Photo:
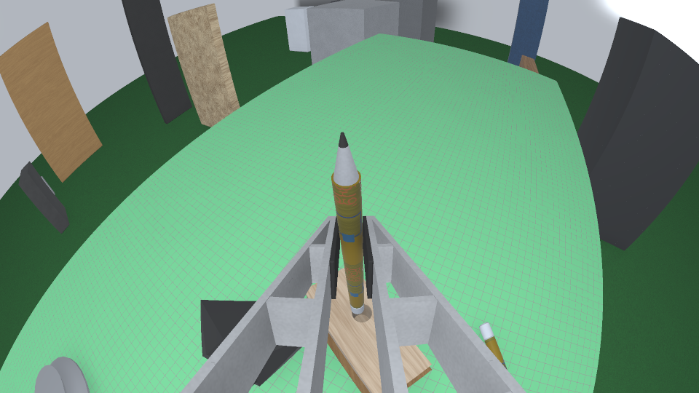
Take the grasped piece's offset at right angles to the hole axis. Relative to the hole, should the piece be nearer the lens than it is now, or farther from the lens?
Nearer
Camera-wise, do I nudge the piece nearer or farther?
nearer
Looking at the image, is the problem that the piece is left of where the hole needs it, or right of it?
It's left of it.
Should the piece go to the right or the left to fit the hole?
It should go to the right.
